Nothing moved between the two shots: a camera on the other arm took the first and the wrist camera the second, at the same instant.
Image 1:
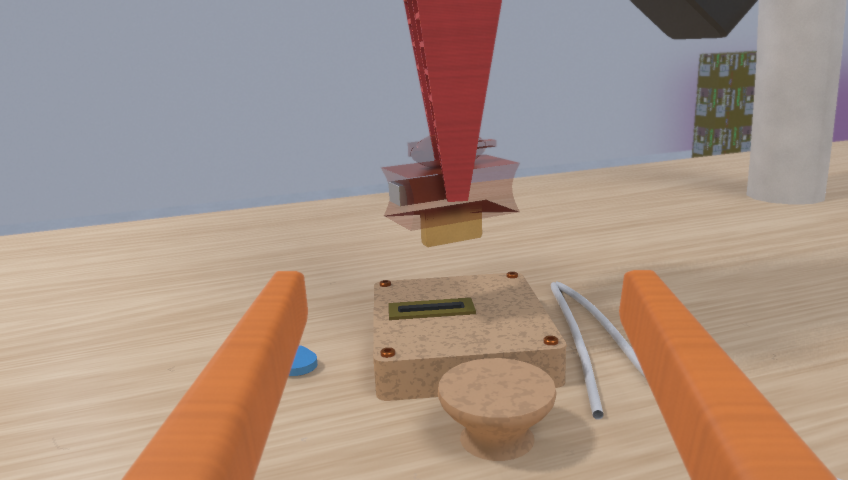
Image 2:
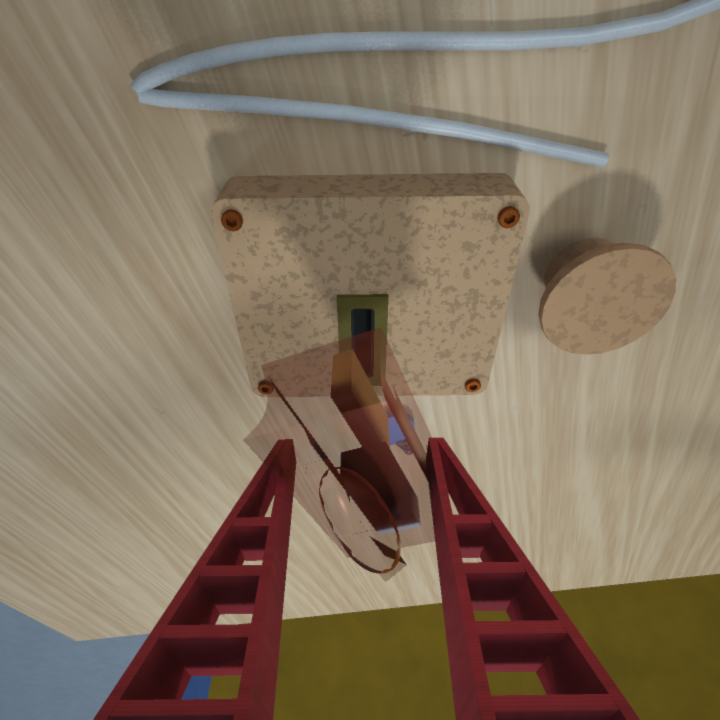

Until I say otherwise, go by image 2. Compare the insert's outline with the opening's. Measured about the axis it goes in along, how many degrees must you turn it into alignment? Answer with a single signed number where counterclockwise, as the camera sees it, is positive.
-21 degrees
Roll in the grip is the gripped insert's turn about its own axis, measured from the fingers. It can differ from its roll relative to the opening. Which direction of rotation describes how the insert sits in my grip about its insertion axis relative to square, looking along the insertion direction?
Counterclockwise
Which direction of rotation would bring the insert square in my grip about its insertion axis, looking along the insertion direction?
Clockwise
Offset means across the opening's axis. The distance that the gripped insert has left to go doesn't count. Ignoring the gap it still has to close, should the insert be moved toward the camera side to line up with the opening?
No
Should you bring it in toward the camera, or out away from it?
Out away from it
